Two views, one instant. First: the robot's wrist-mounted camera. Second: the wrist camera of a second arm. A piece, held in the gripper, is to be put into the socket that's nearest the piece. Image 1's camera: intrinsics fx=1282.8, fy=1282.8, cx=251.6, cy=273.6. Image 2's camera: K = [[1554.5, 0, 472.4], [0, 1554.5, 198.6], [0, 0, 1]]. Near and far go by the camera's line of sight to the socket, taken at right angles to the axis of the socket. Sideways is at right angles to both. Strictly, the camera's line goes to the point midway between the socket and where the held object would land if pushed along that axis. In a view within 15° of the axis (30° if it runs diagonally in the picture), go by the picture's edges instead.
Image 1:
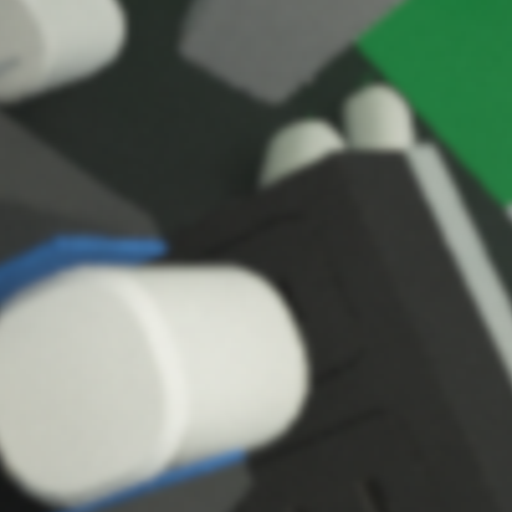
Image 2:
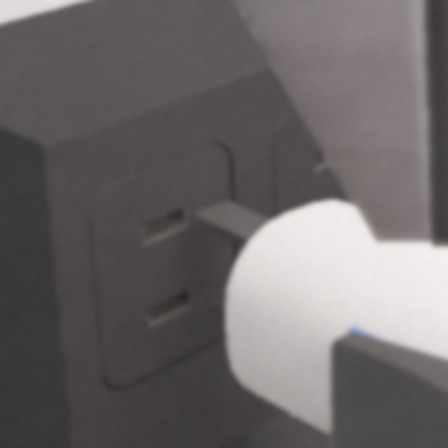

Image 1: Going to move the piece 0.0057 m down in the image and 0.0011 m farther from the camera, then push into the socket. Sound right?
Not yet. That move goes the wrong way. Swing the piece's tail end 4.9° down in the image, pivoting on its tip. Shift the piece 0.0057 m up in the image and 0.0011 m farther from the camera. Then guide it straight in.
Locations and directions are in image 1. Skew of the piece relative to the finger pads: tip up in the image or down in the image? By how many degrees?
0.0°
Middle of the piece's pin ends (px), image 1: x=265, y=355
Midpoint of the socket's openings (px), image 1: x=251, y=321
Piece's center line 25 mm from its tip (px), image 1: x=199, y=366
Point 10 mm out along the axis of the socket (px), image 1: x=226, y=330
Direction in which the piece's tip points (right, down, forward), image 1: [0.37, 0.00, 0.93]
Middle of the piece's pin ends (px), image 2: x=210, y=253
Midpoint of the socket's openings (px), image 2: x=168, y=266
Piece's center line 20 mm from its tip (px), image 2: x=304, y=299
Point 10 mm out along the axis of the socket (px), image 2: x=217, y=289
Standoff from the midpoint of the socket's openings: 0.0024 m
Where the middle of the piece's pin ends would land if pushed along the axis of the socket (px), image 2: x=199, y=247
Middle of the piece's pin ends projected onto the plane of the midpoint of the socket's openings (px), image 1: x=270, y=353
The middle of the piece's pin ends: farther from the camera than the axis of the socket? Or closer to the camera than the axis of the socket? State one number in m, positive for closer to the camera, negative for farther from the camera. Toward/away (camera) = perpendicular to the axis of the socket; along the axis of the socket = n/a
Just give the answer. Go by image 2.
-0.0040
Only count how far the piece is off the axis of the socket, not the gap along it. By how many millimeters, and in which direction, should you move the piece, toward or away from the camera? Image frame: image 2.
4.0 mm toward the camera
